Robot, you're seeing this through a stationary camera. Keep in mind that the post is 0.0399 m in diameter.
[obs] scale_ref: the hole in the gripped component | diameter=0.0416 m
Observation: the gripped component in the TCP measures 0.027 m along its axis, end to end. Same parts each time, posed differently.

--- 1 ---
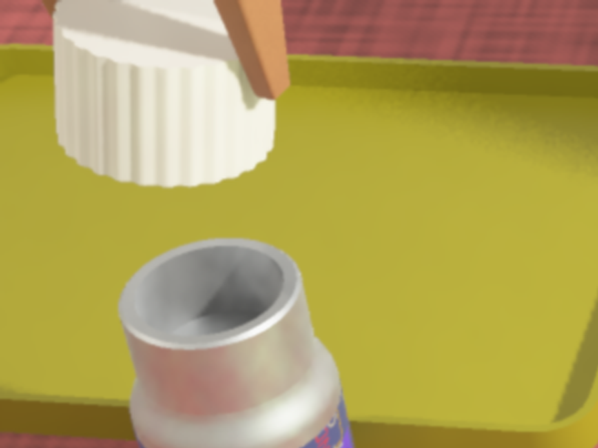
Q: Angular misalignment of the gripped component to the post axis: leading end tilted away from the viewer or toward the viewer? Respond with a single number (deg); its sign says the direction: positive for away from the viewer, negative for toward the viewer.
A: -2

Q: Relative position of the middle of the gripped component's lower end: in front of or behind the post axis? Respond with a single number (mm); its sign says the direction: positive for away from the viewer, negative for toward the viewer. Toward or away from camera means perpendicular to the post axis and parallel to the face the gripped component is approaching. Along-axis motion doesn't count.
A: 12.1
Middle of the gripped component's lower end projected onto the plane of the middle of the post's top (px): (197, 260)
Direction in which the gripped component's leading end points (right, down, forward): [-0.12, 0.80, 0.59]

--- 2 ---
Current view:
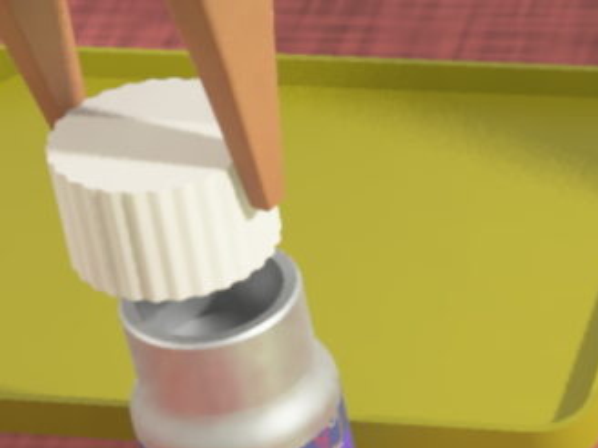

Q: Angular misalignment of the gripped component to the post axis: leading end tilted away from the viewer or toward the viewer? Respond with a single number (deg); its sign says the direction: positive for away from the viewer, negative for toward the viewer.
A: -1

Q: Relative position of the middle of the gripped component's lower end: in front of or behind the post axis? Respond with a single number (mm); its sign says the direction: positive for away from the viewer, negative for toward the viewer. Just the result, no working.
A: 4.9
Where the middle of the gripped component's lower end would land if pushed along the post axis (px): (186, 281)
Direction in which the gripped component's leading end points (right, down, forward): [0.04, 0.76, 0.65]

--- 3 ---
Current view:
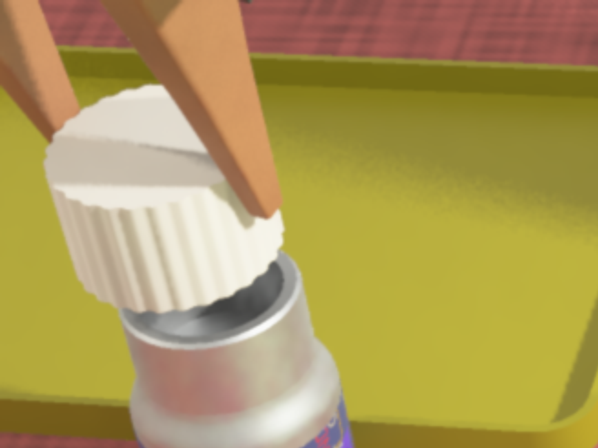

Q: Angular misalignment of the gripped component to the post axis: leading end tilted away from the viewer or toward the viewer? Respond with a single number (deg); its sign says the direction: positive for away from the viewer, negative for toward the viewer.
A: 1

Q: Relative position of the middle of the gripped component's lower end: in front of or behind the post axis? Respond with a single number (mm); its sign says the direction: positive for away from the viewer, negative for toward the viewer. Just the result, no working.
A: 4.8
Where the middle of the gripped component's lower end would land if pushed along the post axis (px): (188, 281)
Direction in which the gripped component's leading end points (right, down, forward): [0.08, 0.72, 0.69]

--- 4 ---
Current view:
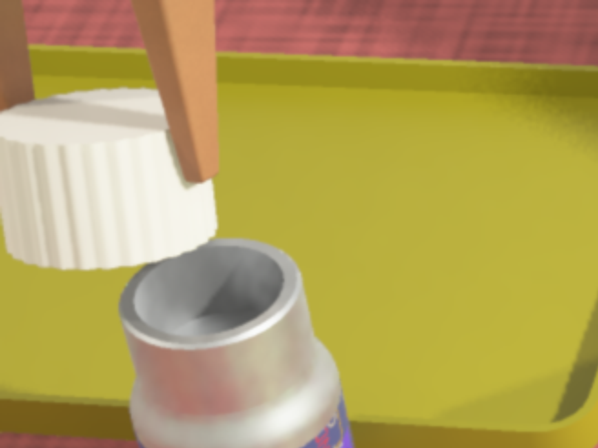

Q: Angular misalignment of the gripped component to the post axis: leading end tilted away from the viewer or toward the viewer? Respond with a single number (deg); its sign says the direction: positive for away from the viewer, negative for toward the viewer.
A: -16

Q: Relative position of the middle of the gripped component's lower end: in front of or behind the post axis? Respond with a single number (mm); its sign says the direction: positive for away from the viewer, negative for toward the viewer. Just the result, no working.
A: 15.3
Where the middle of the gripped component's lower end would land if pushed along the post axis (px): (121, 269)
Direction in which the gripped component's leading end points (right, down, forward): [0.03, 0.91, 0.41]

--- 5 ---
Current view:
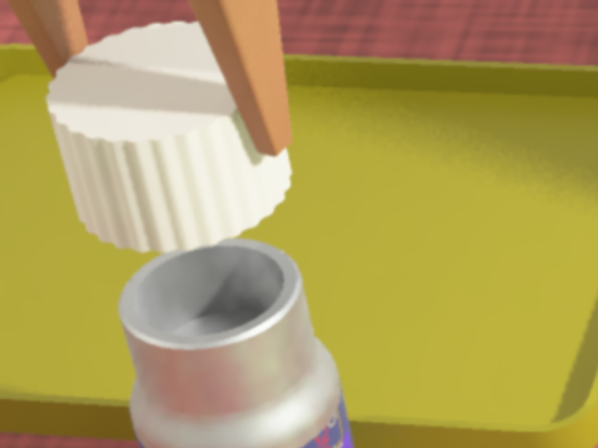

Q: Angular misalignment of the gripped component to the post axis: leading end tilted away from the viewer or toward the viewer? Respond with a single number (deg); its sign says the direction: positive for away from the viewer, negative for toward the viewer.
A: 0

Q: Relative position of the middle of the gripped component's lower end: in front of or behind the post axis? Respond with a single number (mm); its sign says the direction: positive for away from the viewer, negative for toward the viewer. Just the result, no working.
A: 0.0
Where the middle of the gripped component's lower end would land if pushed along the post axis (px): (209, 289)
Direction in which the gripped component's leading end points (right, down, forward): [0.07, 0.74, 0.67]

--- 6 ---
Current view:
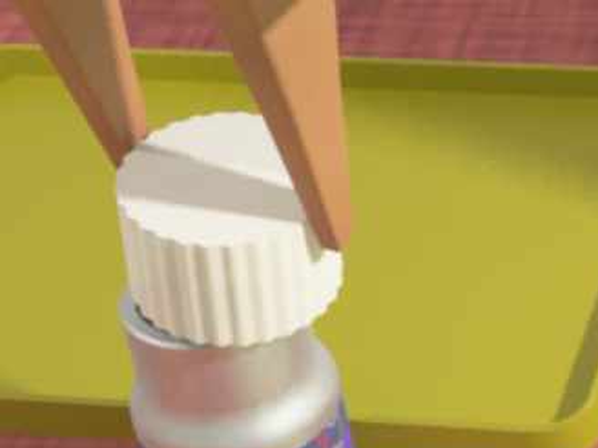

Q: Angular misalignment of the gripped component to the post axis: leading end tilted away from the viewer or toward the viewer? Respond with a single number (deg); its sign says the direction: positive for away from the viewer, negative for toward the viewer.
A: 5

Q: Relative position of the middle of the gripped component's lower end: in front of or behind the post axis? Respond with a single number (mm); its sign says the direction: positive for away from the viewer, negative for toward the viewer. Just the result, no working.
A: -4.2
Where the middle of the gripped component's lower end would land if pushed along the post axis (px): (241, 294)
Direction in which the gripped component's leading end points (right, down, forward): [-0.04, 0.70, 0.72]

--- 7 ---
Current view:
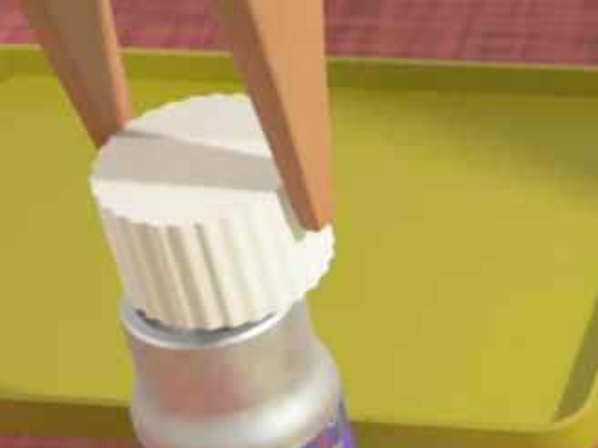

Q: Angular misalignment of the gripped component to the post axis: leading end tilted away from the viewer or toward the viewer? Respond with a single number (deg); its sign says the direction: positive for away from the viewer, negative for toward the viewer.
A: 2

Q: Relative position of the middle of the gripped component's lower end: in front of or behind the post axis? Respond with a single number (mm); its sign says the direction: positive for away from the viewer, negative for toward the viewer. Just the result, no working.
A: -8.9
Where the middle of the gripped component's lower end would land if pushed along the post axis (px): (239, 307)
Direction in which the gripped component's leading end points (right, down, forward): [0.10, 0.71, 0.70]

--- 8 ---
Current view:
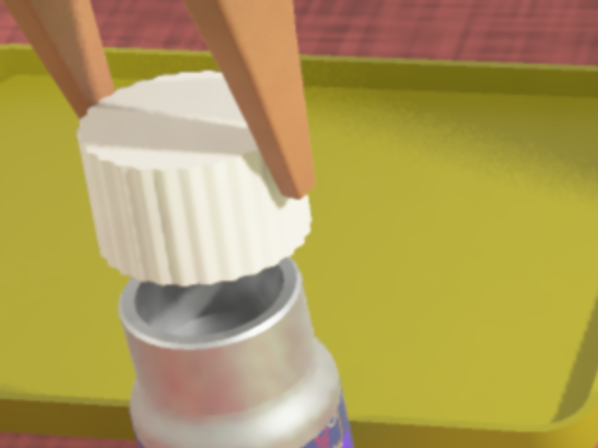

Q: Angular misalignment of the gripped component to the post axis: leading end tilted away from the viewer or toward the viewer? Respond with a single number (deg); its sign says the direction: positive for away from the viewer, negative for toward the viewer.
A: -5

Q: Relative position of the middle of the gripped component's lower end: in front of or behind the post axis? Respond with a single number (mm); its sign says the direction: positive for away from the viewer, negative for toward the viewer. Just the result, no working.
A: 2.2
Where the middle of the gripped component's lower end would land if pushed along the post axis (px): (217, 281)
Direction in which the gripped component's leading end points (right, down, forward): [0.03, 0.81, 0.59]
